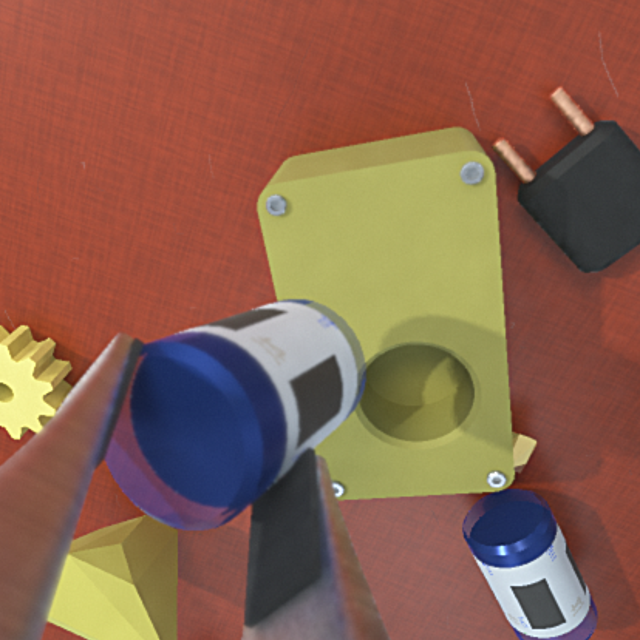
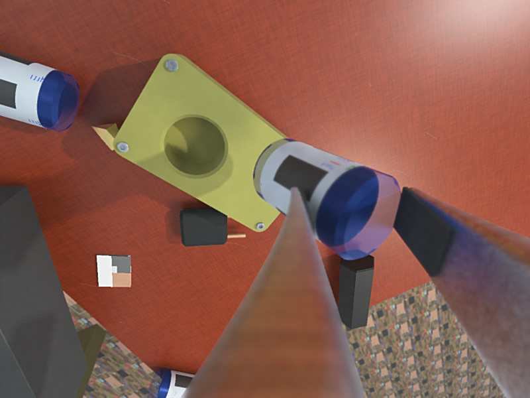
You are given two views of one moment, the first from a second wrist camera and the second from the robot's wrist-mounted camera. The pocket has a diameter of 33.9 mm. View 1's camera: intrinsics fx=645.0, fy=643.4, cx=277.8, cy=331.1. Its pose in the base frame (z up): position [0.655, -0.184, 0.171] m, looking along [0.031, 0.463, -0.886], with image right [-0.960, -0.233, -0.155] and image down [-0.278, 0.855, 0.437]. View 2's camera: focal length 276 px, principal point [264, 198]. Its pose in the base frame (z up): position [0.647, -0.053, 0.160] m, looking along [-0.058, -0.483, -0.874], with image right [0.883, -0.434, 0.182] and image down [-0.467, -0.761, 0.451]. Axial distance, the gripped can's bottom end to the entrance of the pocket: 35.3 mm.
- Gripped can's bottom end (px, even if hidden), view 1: [303, 364]
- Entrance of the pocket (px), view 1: [415, 397]
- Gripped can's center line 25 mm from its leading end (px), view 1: [254, 392]
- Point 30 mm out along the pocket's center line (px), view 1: [419, 460]
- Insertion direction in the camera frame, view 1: [0.16, -0.44, 0.89]
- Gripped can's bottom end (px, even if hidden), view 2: [279, 170]
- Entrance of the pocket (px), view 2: [195, 148]
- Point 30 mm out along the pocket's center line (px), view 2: [192, 166]
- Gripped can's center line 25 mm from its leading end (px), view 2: [314, 189]
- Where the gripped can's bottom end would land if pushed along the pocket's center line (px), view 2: [266, 148]
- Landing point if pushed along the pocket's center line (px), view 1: [318, 304]

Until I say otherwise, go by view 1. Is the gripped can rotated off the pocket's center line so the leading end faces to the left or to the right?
Right

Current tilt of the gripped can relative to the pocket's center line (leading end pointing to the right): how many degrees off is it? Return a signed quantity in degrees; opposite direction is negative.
16

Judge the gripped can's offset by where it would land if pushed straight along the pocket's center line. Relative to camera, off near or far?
Near

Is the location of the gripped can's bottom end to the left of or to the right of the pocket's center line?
Left

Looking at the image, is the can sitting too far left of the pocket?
Yes

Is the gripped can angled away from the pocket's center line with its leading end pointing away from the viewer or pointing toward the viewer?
Away

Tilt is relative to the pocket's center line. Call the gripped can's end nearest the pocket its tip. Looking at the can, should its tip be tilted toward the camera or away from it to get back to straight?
toward

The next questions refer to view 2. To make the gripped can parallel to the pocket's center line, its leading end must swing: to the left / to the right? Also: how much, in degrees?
21° right
